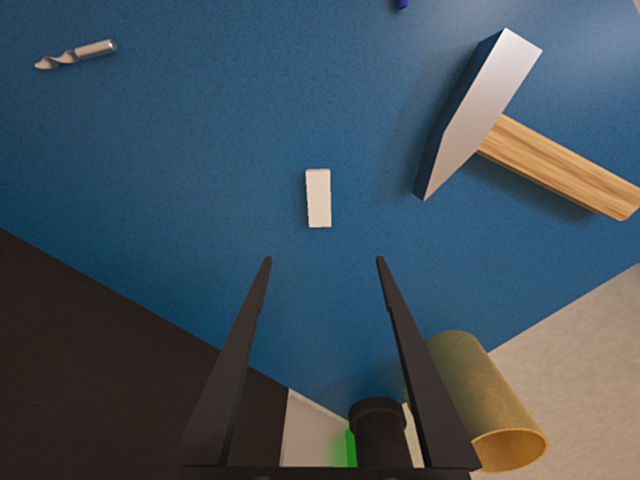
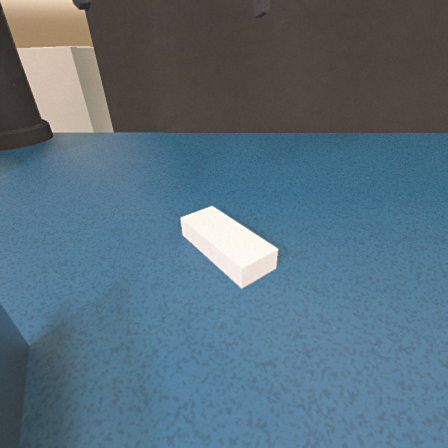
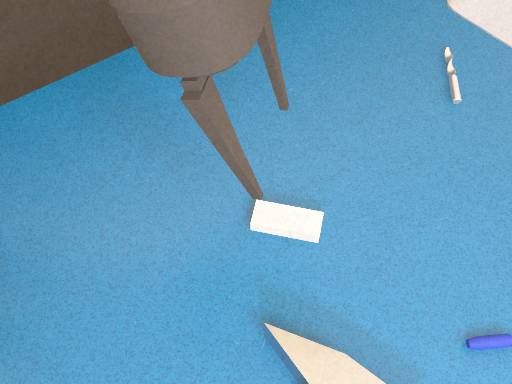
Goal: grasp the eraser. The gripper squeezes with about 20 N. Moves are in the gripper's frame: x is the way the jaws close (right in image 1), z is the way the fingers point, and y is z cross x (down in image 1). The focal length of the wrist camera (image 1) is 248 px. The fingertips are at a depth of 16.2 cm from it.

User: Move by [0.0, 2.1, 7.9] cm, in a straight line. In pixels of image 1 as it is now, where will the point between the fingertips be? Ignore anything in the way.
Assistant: [323, 216]

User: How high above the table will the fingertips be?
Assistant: 2.2 cm

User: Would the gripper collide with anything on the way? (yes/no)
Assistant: no

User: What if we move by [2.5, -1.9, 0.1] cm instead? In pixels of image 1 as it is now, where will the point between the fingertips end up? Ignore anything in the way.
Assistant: [365, 235]

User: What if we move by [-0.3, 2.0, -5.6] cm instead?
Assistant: [317, 358]

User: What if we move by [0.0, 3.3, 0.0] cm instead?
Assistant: [323, 290]

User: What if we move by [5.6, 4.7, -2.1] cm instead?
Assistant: [403, 326]

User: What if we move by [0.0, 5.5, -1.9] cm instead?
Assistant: [324, 330]

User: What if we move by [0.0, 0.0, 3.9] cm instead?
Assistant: [323, 223]

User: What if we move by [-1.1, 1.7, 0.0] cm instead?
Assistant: [308, 276]

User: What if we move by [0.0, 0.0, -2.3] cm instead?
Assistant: [323, 286]
